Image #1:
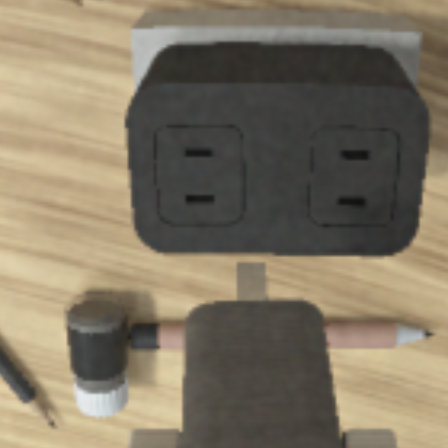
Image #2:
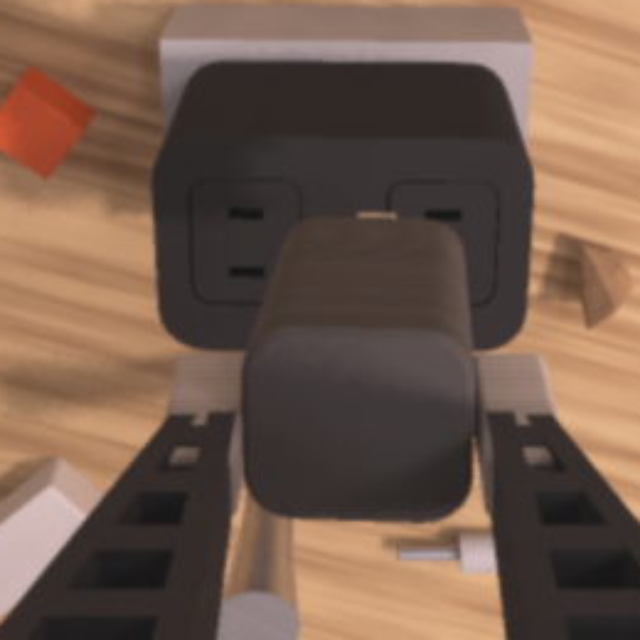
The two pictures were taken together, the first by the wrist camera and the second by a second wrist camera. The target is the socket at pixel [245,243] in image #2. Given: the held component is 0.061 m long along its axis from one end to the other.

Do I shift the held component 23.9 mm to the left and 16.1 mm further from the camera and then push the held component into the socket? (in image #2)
No. Tilt the held component's tail end 4 degrees to the right and 8 degrees further from the camera, pivoting on its leading end. Then make that move, and guide it straight in.
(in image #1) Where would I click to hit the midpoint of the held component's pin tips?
x=250, y=285
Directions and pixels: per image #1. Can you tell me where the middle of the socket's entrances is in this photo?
x=354, y=178
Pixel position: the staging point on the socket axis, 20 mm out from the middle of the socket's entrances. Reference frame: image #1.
x=363, y=213
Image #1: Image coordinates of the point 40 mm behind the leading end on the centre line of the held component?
x=259, y=425
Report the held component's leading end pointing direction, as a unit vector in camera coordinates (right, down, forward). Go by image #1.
[-0.04, -0.74, 0.67]
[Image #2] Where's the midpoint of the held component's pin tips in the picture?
x=377, y=252
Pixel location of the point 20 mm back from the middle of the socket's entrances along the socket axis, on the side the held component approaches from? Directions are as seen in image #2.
x=235, y=296
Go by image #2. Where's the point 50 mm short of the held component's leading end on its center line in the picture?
x=361, y=388
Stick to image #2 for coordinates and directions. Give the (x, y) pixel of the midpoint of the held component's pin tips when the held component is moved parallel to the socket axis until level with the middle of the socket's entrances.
x=375, y=178
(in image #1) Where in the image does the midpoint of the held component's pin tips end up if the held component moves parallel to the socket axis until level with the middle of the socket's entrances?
x=252, y=226
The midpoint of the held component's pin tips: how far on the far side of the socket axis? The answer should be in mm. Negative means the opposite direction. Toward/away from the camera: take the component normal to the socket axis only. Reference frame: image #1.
10.6
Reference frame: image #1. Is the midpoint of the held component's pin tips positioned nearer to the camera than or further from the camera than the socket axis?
further
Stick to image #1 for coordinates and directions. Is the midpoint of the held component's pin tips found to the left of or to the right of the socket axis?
left
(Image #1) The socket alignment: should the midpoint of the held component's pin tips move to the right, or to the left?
right
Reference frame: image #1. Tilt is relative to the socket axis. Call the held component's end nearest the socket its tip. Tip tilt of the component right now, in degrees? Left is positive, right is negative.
+2°
